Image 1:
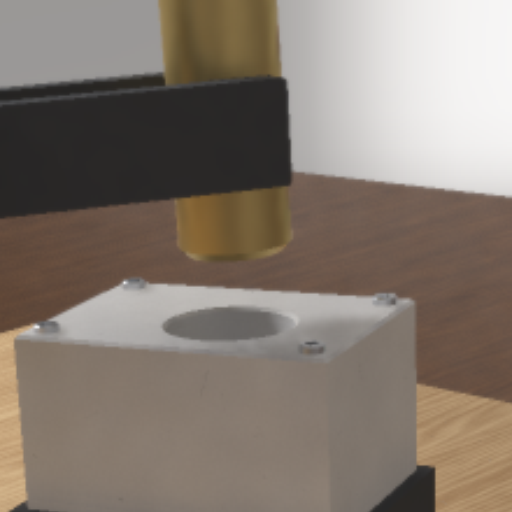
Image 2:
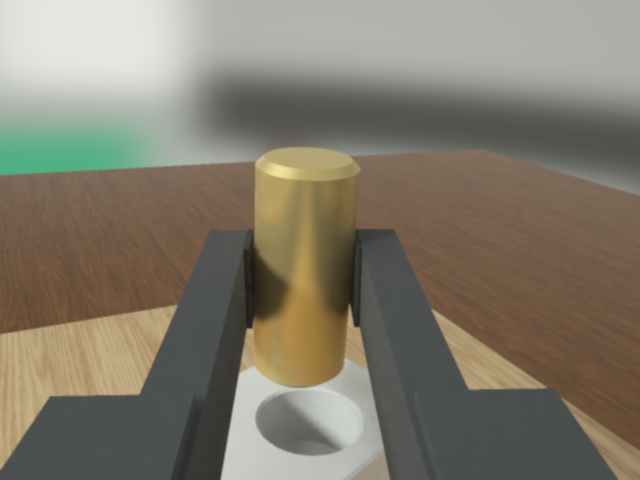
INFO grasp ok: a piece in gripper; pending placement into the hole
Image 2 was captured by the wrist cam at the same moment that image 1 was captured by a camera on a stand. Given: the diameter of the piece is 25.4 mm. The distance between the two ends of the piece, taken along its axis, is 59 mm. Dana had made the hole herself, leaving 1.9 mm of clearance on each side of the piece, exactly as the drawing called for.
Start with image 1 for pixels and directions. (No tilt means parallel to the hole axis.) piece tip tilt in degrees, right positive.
2
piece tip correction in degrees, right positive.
-2
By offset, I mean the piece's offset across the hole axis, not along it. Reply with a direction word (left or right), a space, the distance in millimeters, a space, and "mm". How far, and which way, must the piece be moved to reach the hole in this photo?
left 1.9 mm
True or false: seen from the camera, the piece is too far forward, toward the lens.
False
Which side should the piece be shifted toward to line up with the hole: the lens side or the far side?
the lens side
